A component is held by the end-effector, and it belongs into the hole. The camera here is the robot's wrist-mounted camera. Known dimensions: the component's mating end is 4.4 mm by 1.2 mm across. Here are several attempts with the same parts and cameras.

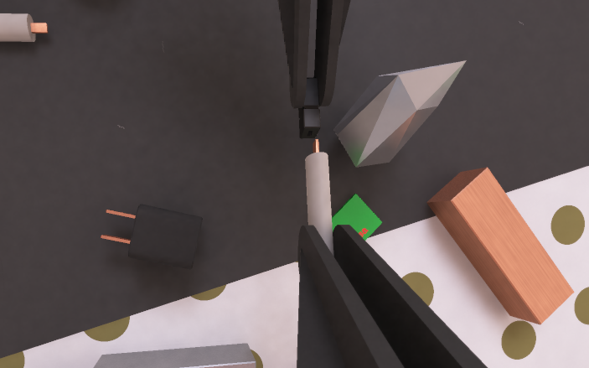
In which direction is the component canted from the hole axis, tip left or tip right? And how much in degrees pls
0°

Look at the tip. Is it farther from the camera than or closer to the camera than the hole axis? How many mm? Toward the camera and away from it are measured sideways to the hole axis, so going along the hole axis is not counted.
1.0 mm closer

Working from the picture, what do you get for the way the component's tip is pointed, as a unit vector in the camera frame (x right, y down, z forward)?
[-0.01, -0.99, 0.17]

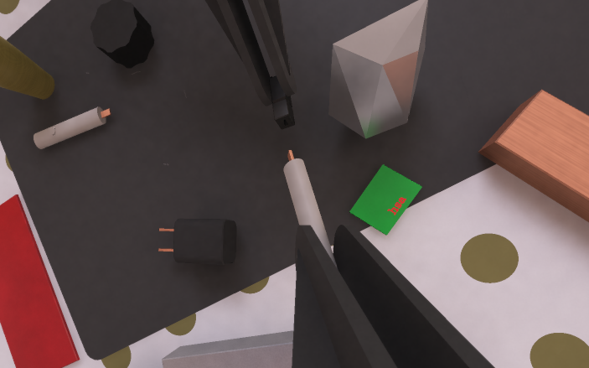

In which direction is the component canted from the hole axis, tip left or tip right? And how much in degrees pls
7° left

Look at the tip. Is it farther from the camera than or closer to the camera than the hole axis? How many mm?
4.0 mm closer

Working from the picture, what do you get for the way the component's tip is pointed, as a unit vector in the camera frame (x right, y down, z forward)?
[-0.20, -0.91, 0.36]

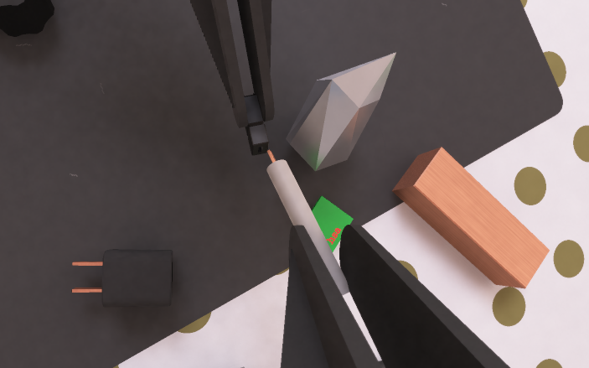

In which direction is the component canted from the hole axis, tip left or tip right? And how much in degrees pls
12° left

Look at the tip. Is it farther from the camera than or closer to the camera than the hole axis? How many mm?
0.8 mm farther

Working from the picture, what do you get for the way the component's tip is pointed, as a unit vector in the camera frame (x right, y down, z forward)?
[-0.40, -0.89, 0.21]

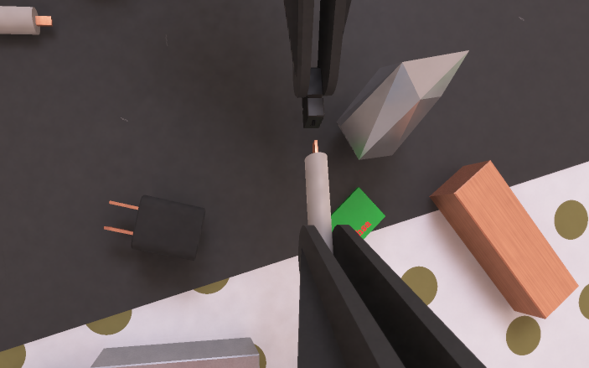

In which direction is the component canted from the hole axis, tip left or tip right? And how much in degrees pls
0°

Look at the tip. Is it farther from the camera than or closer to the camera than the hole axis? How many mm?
0.0 mm

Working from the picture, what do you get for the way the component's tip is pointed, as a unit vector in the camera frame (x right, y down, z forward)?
[-0.01, -0.98, 0.19]

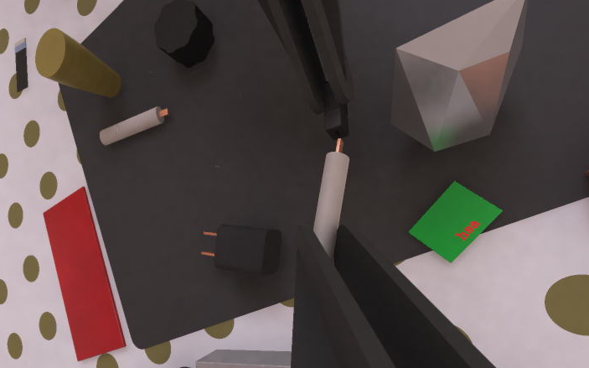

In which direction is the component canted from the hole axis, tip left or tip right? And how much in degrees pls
11° right

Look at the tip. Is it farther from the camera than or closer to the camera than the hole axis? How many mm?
3.8 mm closer

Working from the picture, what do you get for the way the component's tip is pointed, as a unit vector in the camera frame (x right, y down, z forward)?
[0.19, -0.98, 0.10]

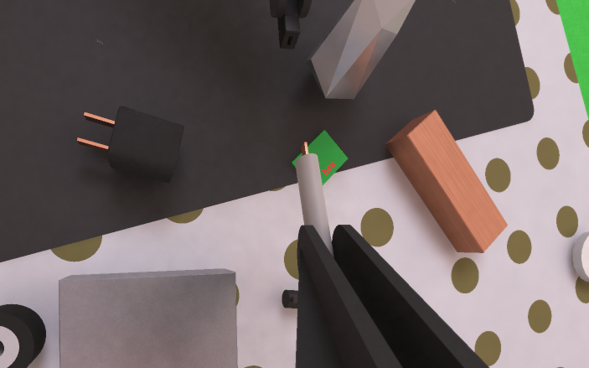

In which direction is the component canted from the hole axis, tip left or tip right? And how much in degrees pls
3° left

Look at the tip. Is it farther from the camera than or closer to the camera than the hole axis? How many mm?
2.2 mm farther

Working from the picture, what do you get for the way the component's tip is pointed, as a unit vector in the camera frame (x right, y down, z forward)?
[-0.09, -0.97, 0.23]

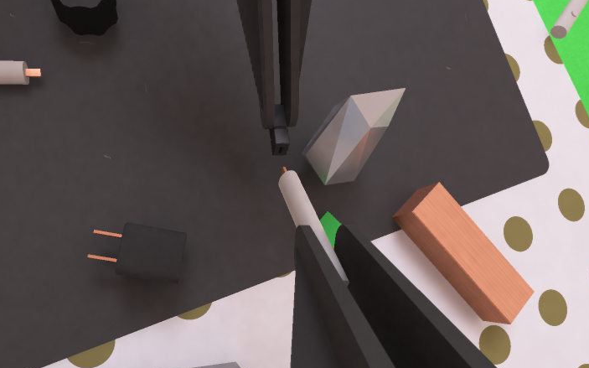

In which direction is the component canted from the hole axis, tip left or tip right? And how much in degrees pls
12° left

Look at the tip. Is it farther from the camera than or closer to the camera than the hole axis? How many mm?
1.8 mm farther

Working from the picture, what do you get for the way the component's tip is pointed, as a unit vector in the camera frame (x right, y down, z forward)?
[-0.21, -0.77, 0.60]
